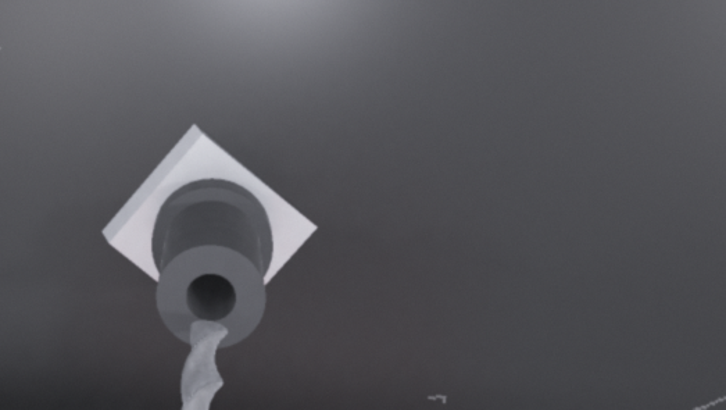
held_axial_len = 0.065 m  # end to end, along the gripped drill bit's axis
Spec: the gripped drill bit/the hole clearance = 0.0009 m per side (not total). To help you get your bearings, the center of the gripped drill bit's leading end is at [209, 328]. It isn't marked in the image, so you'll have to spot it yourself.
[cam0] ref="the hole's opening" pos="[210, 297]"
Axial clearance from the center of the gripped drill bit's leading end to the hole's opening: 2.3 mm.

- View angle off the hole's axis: 25 degrees
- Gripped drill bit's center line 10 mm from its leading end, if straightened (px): [208, 369]
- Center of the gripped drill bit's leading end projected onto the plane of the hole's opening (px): [209, 320]
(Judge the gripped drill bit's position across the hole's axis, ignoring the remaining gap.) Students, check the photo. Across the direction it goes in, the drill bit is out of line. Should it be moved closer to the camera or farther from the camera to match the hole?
Closer
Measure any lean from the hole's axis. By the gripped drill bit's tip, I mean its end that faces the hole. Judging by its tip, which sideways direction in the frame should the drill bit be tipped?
Left
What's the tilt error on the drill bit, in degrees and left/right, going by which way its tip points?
3° right
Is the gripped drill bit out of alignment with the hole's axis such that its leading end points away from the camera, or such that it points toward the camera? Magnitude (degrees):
0 degrees
